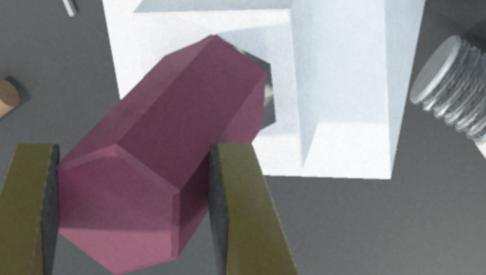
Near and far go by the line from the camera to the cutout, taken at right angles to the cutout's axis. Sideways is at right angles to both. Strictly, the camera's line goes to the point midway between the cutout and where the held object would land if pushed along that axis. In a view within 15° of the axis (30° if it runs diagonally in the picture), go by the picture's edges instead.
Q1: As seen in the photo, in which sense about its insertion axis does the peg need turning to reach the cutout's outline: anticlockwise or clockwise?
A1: anticlockwise
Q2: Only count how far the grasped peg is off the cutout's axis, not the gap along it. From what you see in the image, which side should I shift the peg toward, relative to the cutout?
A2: The right
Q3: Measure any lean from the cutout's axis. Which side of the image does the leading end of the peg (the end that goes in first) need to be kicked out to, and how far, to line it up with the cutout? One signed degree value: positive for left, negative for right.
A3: 5.0°
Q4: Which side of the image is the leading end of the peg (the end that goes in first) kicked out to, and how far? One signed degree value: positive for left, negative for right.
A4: -5.0°
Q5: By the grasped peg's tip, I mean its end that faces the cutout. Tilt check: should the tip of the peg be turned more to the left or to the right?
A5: left
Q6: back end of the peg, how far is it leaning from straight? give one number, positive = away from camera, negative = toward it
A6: -2.7°
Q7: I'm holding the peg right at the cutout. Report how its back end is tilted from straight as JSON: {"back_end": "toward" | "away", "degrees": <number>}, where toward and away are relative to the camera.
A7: {"back_end": "toward", "degrees": 2.7}
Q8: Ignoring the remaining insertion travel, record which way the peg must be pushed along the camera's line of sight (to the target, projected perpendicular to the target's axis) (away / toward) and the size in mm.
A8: Away, 1.0 mm
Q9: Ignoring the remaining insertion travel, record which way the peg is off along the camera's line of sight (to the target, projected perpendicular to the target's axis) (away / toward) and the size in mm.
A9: Toward, 1.0 mm
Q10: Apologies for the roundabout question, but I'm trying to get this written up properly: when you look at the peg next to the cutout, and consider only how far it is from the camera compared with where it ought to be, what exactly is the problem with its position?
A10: It's too close to the camera
